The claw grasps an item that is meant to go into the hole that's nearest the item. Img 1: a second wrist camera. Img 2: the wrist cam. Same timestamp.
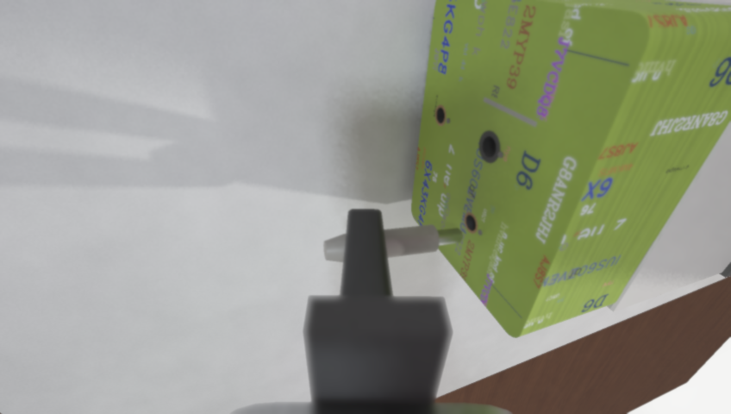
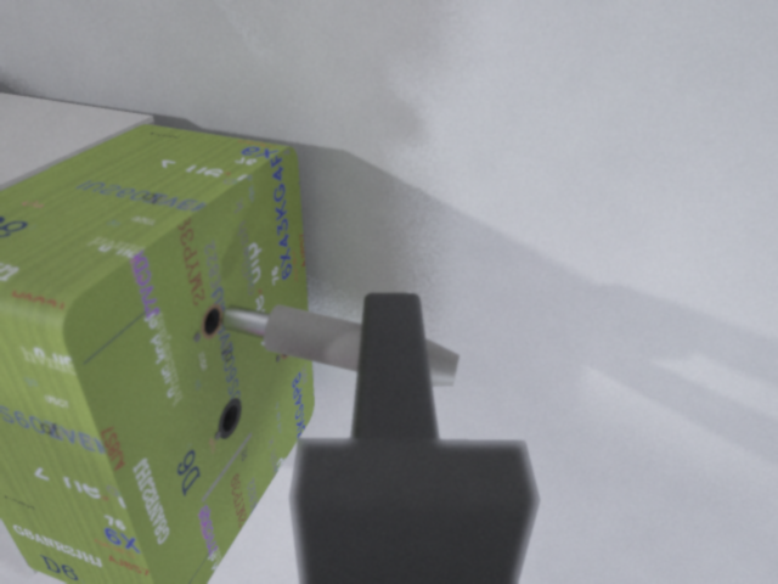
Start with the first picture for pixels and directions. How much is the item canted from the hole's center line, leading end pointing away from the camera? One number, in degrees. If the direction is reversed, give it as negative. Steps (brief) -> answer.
Leading end at (460, 235)
30 mm back along its center line: (382, 244)
If it were straight, that would be at (384, 252)
The difference has a component of 0.6 px farther from the camera
At about 0.95 px/mm, that's 0.6 / 0.95 = 0.6 mm
Its back end leans asin(0.6 / 30) = 1° that way, so its leading end points closer to the camera
=> -1
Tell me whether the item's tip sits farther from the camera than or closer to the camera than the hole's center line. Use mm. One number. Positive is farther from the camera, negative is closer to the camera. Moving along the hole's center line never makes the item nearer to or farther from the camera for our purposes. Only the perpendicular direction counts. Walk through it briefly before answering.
The first picture: leading end at (460, 235), hole at (470, 222)
The second picture: leading end at (225, 316), hole at (212, 321)
Let g be the gap along the axis, d the offset away from the first picture's camera, and s the offset downward in the first picture
s ≈ 3.4 mm
In the first picture it looks 4.8 mm out along the axis: 0.84 g + 0.55 d - 0.01 s = 4.8
In the second picture it looks -1.7 mm across the axis (down is positive): -1.0 d - 0.06 s = -1.7
Solving: g = 4.8 mm, d = 1.5 mm
=> 1.5
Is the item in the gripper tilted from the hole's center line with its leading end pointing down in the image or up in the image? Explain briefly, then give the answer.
Leading end at (460, 235)
30 mm back along its center line: (382, 244)
If it were straight, that would be at (384, 252)
The difference has a component of 9.0 px up in the image
At about 2.94 px/mm, that's 9.0 / 2.94 = 3.1 mm
Its back end leans asin(3.1 / 30) = 6° that way, so its leading end points down in the image
=> Down
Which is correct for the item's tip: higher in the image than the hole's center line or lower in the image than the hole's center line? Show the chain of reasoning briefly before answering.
Leading end at (460, 235), hole at (470, 222)
Gap along the axis ≈ 4.8 mm
Pushed straight in, it lands at (471, 232)
Its miss has a component of 9.4 px down in the image
Scale that way ≈ 2.73 px/mm
Offset = 9.4 / 2.73 = 3.4 mm
=> Lower
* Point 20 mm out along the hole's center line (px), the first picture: (422, 233)
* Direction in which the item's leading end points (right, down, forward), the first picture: [0.96, -0.08, 0.26]
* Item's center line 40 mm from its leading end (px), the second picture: (407, 359)
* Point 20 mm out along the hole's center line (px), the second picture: (293, 342)
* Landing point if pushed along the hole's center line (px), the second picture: (206, 311)
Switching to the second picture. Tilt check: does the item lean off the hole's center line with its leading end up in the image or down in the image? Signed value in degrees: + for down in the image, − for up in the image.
1
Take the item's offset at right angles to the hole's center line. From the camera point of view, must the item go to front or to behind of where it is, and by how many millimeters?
To behind, 3.3 mm
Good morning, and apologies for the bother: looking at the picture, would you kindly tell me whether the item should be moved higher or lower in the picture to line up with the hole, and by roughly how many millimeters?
Lower, by 1.8 mm
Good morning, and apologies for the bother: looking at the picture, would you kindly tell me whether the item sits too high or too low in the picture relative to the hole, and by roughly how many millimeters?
Too high, by 1.8 mm
